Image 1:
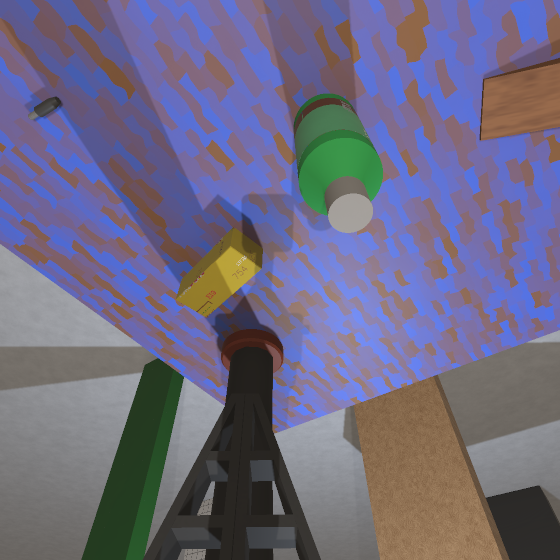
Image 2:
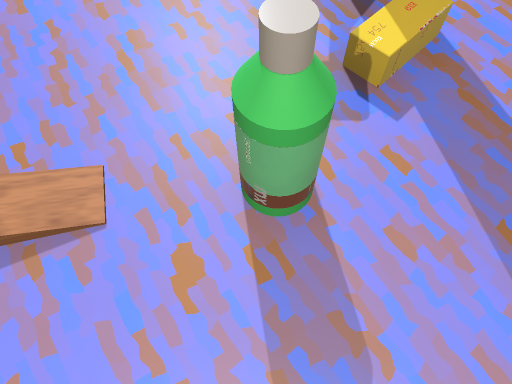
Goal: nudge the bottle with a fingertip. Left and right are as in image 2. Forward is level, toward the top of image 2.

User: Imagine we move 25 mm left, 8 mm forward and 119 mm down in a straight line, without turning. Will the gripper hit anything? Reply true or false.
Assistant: false
